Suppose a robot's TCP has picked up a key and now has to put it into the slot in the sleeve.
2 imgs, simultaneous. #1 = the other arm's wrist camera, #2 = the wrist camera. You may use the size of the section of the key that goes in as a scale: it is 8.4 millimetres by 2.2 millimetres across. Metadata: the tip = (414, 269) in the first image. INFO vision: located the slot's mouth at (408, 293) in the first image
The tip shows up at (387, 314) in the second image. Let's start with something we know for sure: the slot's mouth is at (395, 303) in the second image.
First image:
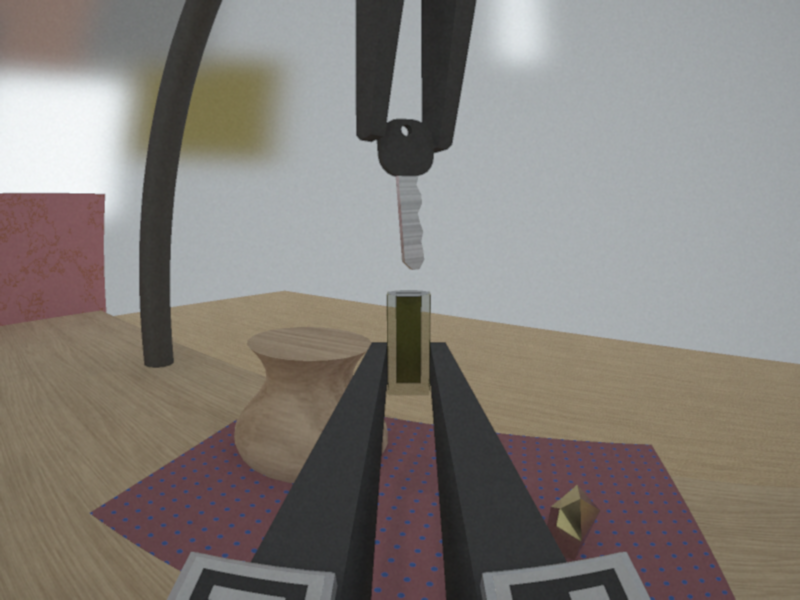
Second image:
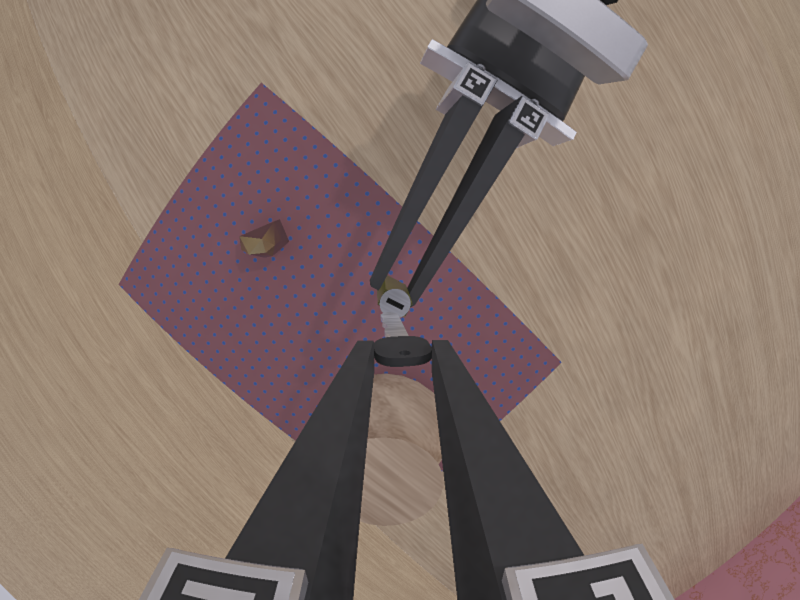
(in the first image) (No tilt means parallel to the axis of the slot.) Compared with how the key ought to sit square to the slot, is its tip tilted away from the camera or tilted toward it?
Away from the camera

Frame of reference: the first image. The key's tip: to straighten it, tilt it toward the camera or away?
Toward, by 2.4°.

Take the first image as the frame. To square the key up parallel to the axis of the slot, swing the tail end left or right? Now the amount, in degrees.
right, 4.2 degrees

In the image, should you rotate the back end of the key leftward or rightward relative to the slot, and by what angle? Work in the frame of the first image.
Rightward, 4.2°

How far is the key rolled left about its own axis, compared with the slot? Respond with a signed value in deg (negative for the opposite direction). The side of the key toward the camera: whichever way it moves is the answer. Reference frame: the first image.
-29.1

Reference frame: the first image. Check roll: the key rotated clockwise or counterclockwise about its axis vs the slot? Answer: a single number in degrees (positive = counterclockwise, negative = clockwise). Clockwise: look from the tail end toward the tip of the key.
+29.1

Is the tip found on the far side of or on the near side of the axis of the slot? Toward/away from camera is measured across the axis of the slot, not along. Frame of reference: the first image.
far side

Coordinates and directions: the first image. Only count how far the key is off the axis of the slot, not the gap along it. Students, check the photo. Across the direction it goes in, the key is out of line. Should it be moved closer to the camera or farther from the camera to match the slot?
Closer
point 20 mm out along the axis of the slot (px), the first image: (408, 232)
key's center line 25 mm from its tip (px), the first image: (409, 196)
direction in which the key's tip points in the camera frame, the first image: [0.07, 0.98, 0.19]
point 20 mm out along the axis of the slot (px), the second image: (397, 317)
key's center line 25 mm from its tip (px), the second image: (395, 334)
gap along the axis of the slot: 7.6 mm
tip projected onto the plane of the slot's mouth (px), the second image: (386, 309)
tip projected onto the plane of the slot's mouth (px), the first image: (414, 291)
